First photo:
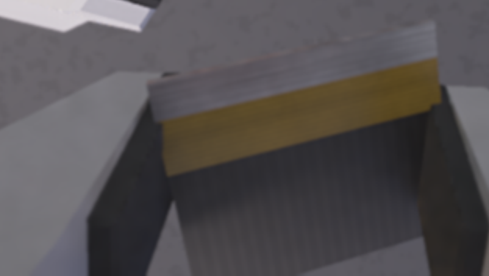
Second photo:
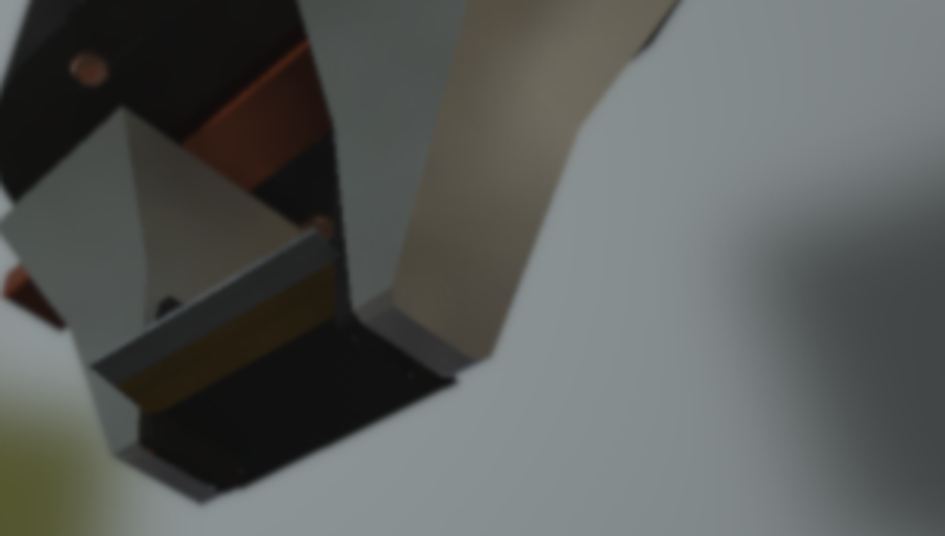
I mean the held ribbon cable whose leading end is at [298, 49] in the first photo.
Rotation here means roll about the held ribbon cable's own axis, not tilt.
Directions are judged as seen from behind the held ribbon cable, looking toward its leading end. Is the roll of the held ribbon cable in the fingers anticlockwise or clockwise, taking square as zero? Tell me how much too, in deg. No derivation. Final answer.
Clockwise, 10 degrees
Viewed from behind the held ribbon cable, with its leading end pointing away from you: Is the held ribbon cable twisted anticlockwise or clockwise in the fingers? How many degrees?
Clockwise, 10 degrees
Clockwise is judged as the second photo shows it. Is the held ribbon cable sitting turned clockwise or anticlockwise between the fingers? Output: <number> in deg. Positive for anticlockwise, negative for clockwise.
10
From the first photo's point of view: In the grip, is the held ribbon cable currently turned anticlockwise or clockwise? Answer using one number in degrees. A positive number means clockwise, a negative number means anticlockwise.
-10
